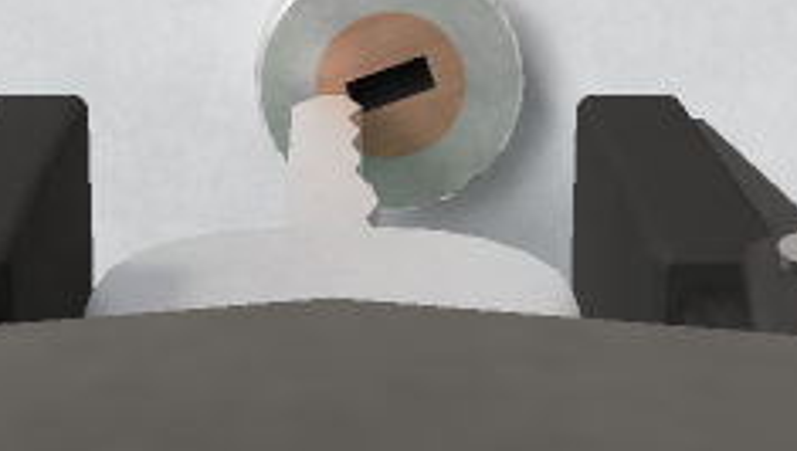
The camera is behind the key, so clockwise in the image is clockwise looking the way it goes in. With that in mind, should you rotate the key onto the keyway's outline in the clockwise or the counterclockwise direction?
Rotate it in the counterclockwise direction.
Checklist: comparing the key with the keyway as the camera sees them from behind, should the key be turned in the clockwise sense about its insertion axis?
No
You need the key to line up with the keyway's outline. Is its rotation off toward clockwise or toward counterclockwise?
It's off toward clockwise.
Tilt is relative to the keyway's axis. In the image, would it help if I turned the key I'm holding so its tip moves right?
No
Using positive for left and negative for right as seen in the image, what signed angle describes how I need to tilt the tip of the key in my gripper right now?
3°
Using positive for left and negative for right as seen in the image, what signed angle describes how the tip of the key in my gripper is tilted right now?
-3°
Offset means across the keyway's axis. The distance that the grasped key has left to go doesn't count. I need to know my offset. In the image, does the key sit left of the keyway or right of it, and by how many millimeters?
Left of it, 5.0 mm
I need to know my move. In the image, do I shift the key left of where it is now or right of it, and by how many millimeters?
Right of it, 5.0 mm
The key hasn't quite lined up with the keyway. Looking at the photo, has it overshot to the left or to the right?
It has overshot to the left.
